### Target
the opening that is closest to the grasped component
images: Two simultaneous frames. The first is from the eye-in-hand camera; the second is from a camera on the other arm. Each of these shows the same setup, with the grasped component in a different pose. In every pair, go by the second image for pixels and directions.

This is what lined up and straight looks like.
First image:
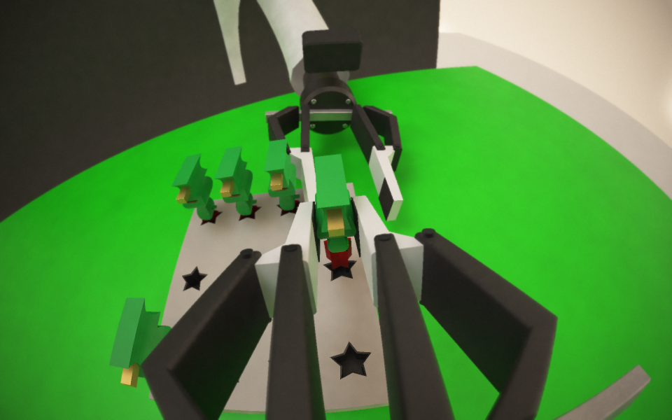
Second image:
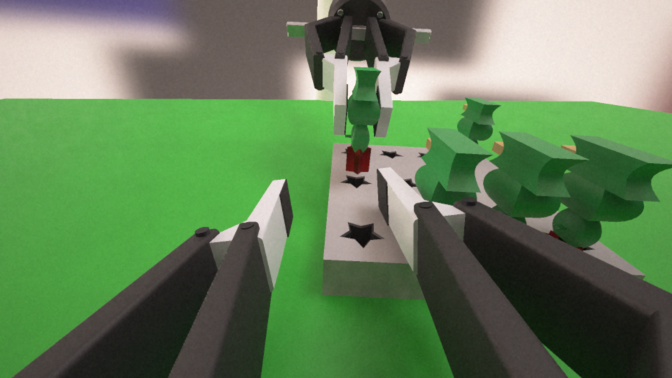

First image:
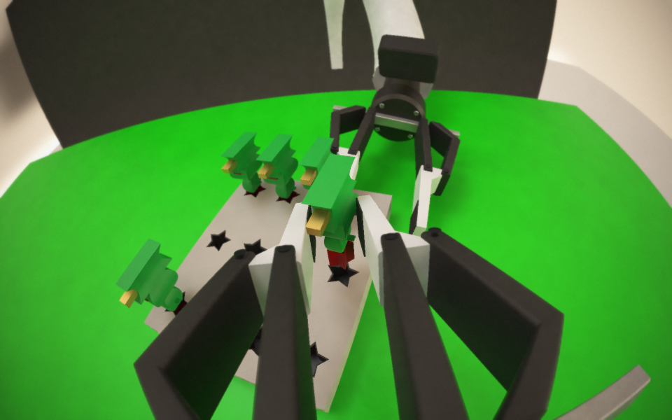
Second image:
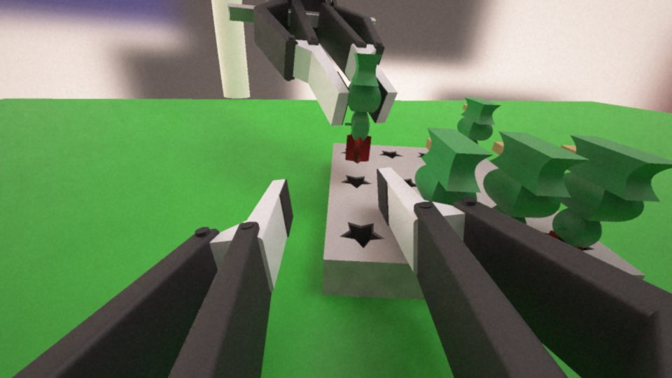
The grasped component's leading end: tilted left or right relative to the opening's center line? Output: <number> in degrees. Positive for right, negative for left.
0
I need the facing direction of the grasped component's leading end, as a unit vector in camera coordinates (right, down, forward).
[-0.05, 0.89, 0.45]

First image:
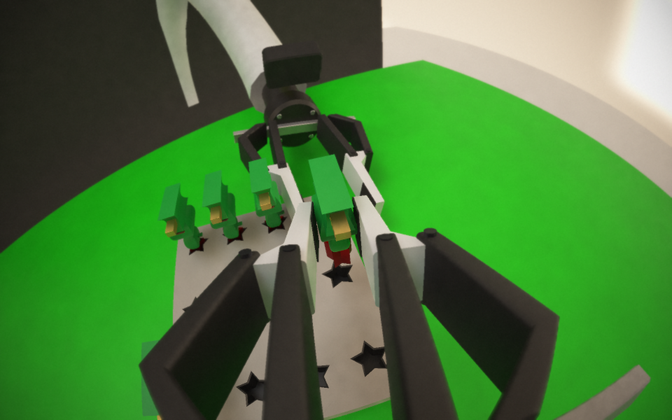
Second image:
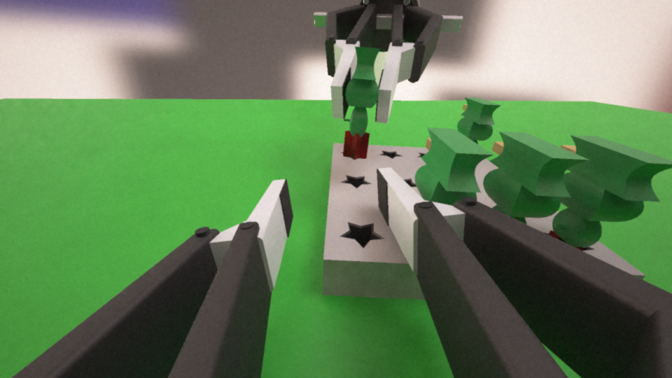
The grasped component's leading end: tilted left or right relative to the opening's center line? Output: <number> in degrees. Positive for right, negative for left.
-2
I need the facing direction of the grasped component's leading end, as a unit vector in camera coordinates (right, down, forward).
[-0.08, 0.91, 0.40]

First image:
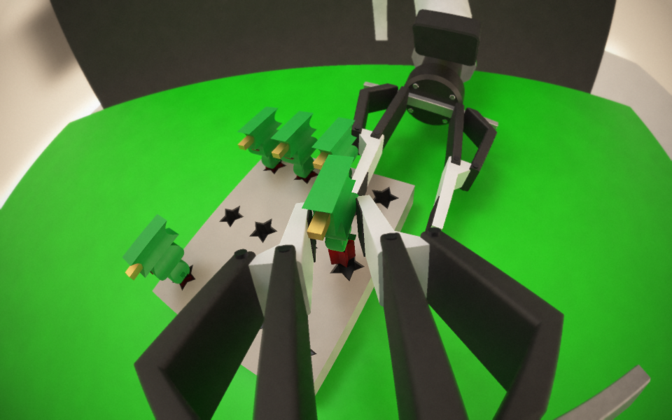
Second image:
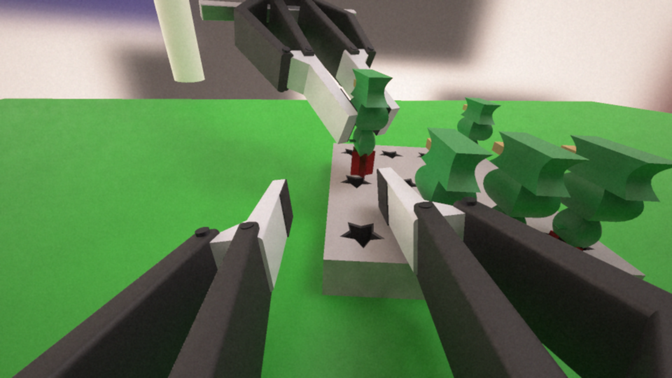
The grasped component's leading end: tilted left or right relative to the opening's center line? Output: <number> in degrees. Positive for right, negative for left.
0
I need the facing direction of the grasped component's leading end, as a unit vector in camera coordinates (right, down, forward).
[-0.05, 0.87, 0.50]

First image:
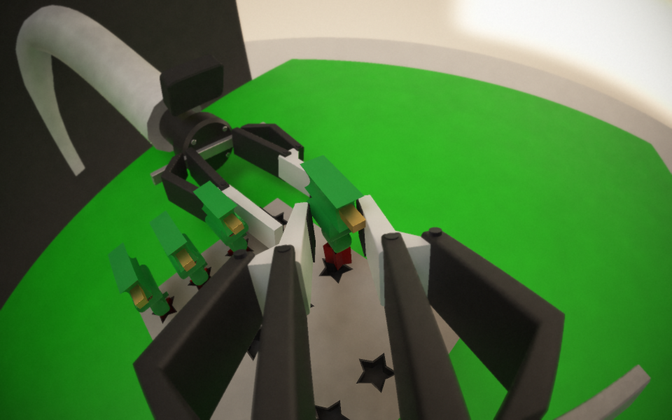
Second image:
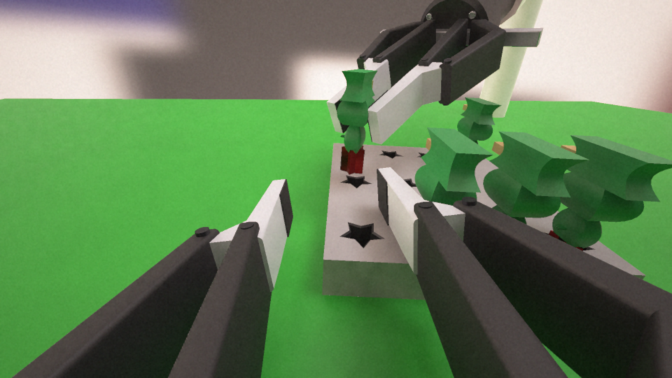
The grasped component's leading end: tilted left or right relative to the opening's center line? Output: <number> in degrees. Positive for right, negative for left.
-1
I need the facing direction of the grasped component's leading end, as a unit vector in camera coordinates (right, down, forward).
[-0.06, 0.89, 0.45]
